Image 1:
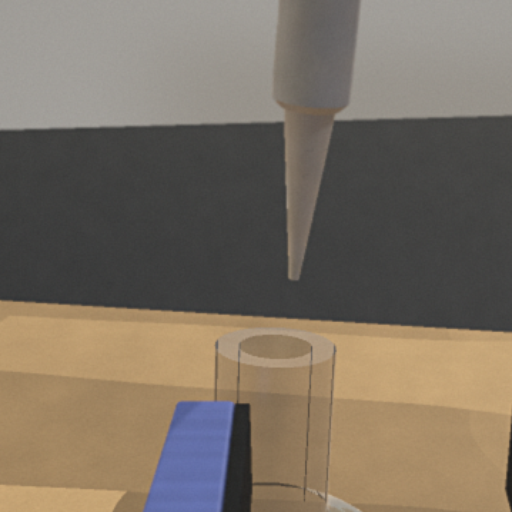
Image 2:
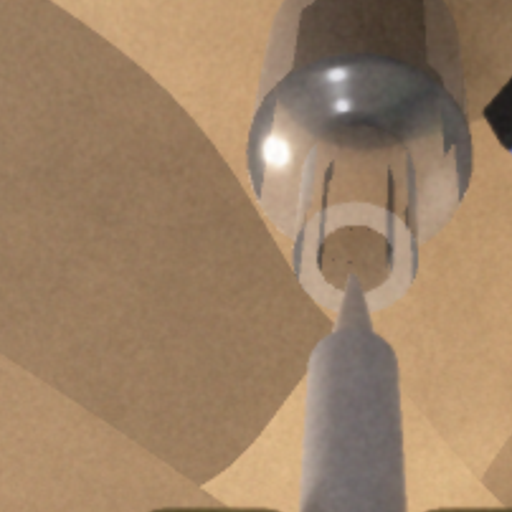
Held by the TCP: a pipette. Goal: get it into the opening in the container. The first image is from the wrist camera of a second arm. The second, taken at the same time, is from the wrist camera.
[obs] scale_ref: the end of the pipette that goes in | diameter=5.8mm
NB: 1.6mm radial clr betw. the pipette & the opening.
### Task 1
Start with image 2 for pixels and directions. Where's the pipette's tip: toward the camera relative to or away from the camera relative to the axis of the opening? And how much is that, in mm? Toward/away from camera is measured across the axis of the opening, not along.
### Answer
toward, 2.8 mm
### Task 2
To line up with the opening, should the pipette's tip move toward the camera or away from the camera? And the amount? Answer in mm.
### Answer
away, 2.8 mm
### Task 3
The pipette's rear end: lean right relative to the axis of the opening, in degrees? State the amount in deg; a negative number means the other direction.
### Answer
1.0
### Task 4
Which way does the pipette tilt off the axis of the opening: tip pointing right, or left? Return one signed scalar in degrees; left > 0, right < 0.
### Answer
1.0
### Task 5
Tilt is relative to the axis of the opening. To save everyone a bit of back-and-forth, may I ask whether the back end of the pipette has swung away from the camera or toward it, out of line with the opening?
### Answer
Toward
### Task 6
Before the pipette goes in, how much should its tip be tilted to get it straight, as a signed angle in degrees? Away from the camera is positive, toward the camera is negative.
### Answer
-5.6°
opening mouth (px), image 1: (275, 346)
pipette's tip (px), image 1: (294, 278)
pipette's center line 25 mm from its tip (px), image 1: (313, 65)
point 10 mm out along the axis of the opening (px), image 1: (278, 267)
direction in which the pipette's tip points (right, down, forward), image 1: [-0.09, 0.92, 0.39]
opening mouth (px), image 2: (355, 259)
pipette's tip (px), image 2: (353, 278)
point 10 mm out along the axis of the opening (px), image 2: (353, 303)
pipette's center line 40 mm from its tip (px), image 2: (353, 472)
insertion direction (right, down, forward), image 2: [0.02, -0.62, 0.78]
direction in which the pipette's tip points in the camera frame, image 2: [0.00, -0.54, 0.84]
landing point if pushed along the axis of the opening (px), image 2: (355, 238)
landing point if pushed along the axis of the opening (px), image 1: (290, 352)
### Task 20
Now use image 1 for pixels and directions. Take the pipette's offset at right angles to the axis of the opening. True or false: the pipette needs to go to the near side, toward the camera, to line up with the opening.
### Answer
False
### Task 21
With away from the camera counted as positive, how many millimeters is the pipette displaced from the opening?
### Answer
-2.1 mm
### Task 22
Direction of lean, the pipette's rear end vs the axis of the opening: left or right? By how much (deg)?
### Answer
right, 2.6°
